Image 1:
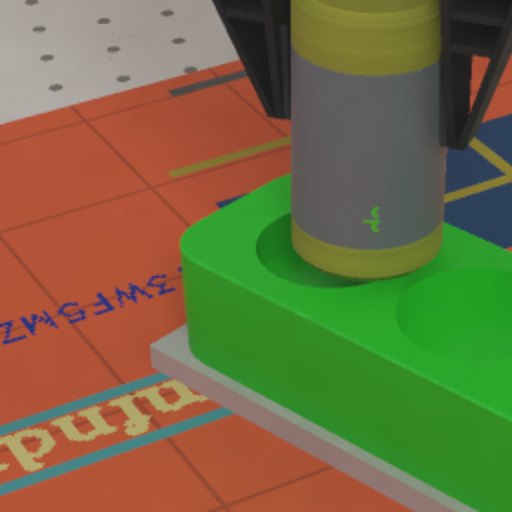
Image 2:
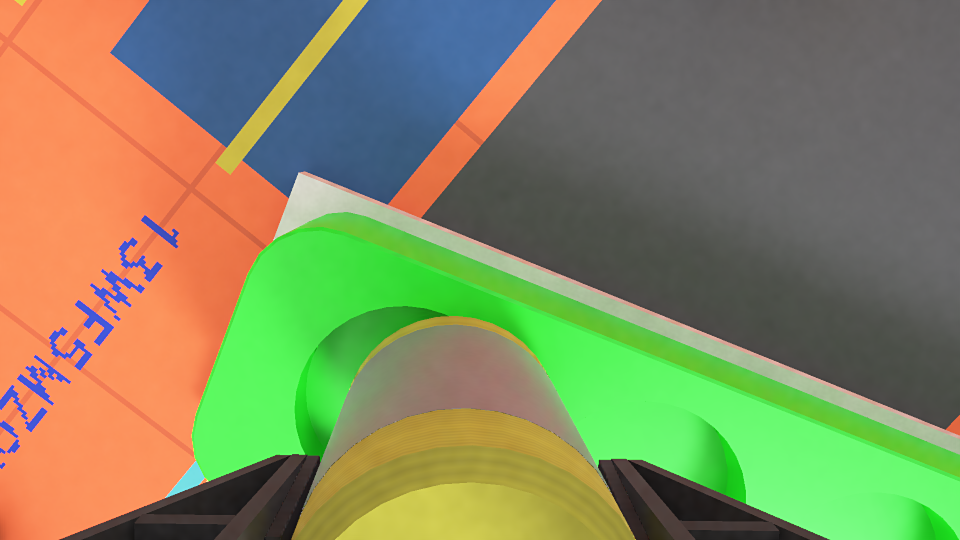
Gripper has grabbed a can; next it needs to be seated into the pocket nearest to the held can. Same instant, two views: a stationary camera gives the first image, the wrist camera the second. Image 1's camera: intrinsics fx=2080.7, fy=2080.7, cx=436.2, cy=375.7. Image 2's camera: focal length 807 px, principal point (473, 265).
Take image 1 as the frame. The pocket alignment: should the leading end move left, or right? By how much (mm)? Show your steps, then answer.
Leading end at (366, 246), pocket at (334, 244)
Gap along the axis ≈ 1.0 mm
Pushed straight in, it lands at (366, 251)
Its miss has a component of 31.9 px right
Scale that way ≈ 5.14 px/mm
Offset = 31.9 / 5.14 = 6.2 mm
So: Left, 6.2 mm
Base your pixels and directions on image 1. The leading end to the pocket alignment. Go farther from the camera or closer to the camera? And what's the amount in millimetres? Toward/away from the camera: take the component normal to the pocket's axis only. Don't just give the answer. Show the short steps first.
Image 1: leading end at (366, 246), pocket at (334, 244)
Image 2: leading end at (451, 416), pocket at (403, 412)
Let g be the gap along the axis, d the offset away from image 1's camera, and s the offset to the right in image 1
s ≈ 6.2 mm
In image 1 it looks -0.6 mm out along the axis: 0.85 g + 0.53 d = -0.6
In image 2 it looks -1.0 mm out along the axis: 0.33 g - 0.78 d - 0.54 s = -1.0
Solving: g = 0.9 mm, d = -2.6 mm
So: Farther, 2.6 mm
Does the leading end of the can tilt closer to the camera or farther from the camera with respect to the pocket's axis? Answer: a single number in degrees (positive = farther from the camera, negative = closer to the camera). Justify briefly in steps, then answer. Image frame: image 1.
If it were straight, the can would be seen about 58° from end-on
It's seen about 59° from end-on
Its back end leans 59 - 58 = 1° farther from the camera, so its leading end points closer to the camera
So: -1
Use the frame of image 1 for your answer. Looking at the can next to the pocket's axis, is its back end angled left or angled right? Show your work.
Leading end at (366, 246)
50 mm back along its center line: (371, 9)
If it were straight, that would be at (359, 10)
The difference has a component of 12.1 px right
At about 5.55 px/mm, that's 12.1 / 5.55 = 2.2 mm
Its back end leans asin(2.2 / 50) = 3° that way, so its leading end points left
So: Right
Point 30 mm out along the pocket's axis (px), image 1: (329, 108)
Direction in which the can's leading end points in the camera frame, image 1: [-0.04, 0.82, 0.57]
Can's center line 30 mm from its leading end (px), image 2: (456, 505)
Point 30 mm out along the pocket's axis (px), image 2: (382, 508)
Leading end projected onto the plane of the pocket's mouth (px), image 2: (451, 413)
